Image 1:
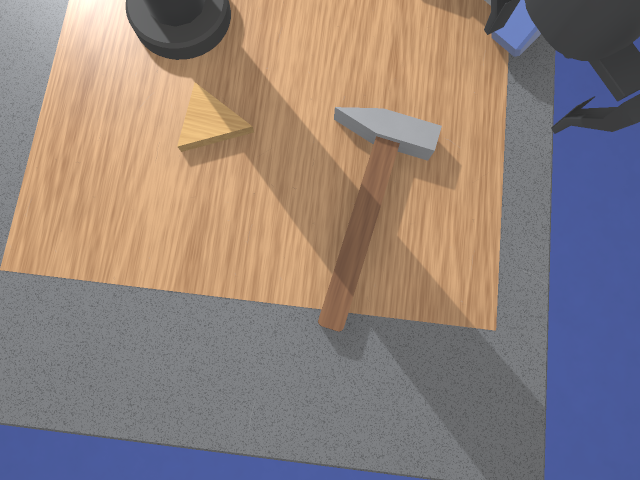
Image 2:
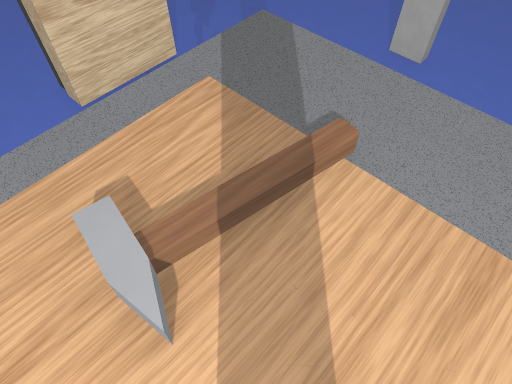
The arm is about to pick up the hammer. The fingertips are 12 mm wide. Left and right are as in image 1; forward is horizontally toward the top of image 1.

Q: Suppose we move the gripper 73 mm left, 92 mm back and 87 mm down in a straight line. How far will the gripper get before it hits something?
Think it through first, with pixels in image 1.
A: Path of the gripper's tip: (526, 76) to (391, 245)
Height above the table: 115 mm to 29 mm
Nothing is in the way.
Answer: All the way
